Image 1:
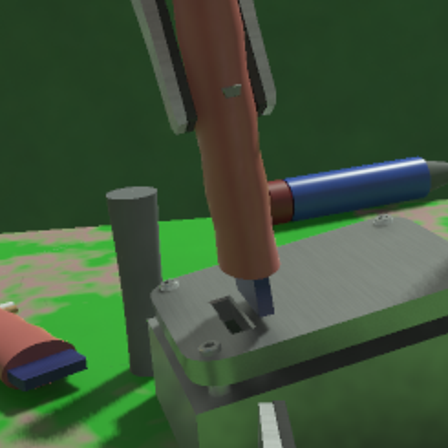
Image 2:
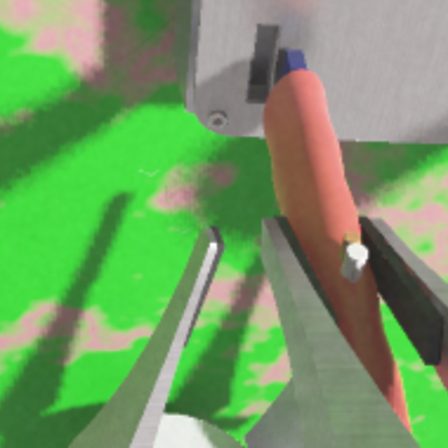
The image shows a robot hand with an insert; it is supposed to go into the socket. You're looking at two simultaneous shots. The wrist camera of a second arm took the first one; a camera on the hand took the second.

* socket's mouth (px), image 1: (230, 314)
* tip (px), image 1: (255, 301)
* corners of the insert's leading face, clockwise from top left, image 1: (237, 290), (251, 286), (274, 314), (259, 317)
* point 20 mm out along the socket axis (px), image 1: (210, 228)
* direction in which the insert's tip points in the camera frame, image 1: [0.17, 0.92, 0.34]
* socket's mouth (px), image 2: (262, 65)
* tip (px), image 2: (287, 84)
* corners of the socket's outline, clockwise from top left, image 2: (257, 26), (278, 26), (267, 101), (248, 101)
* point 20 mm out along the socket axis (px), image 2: (269, 130)
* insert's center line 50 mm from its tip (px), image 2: (329, 275)
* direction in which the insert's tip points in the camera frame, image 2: [0.00, -0.67, 0.75]
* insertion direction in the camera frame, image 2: [0.05, -0.66, 0.75]
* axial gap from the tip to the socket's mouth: 0.23 cm
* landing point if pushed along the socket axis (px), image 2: (286, 77)
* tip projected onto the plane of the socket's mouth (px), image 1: (257, 311)

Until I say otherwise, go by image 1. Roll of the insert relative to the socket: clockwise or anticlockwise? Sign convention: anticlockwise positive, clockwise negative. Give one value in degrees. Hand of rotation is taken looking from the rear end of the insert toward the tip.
-1

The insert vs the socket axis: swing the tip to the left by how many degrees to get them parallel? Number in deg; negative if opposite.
-3

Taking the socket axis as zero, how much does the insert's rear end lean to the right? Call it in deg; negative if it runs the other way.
3

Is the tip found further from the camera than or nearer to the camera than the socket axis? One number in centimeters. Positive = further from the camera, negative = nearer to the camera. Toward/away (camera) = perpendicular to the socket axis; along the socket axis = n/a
-0.19

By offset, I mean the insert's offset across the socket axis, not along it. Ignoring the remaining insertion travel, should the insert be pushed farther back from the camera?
Yes.

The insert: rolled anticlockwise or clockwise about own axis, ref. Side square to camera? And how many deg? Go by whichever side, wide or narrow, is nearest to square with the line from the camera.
anticlockwise, 12°
